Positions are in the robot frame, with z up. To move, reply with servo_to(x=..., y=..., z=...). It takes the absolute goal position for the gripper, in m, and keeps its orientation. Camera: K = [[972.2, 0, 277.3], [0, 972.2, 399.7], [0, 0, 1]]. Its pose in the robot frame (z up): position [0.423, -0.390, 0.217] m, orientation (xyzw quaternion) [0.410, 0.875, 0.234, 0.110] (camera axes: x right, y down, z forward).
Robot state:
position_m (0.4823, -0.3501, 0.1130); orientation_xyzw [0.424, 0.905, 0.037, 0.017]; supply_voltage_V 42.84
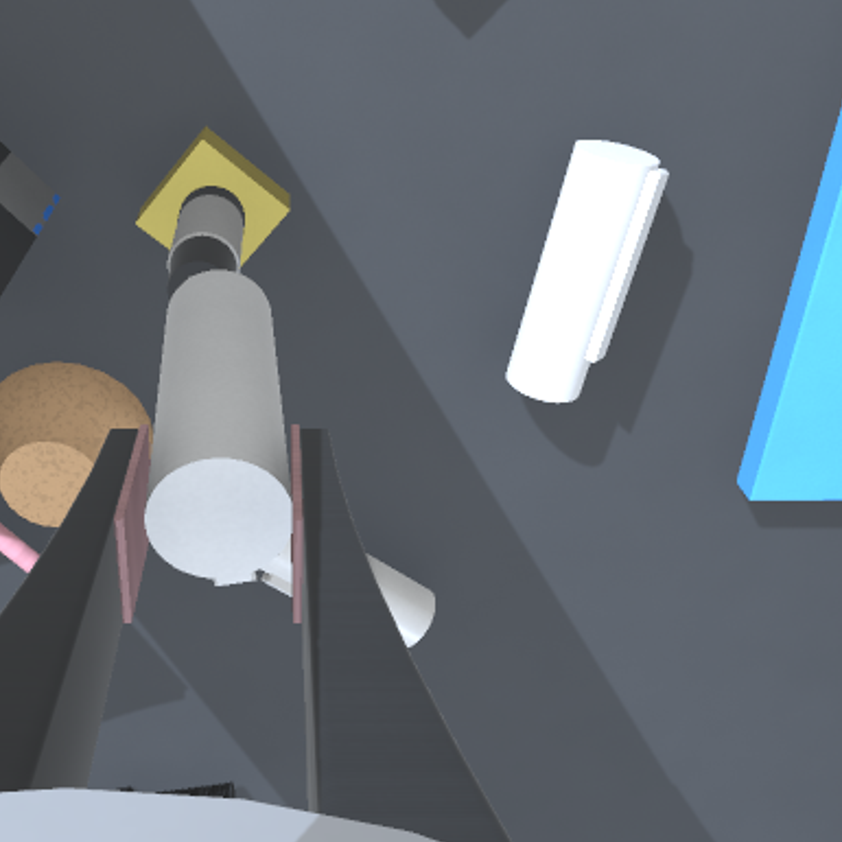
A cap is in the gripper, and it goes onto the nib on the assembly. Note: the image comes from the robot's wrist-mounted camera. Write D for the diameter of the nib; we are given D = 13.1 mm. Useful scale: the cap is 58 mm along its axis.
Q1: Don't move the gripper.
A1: servo_to(x=0.4823, y=-0.3501, z=0.1130)
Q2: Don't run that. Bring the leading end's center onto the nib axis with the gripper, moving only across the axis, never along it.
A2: servo_to(x=0.4856, y=-0.3530, z=0.1130)
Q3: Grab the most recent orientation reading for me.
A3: [0.424, 0.905, 0.037, 0.017]
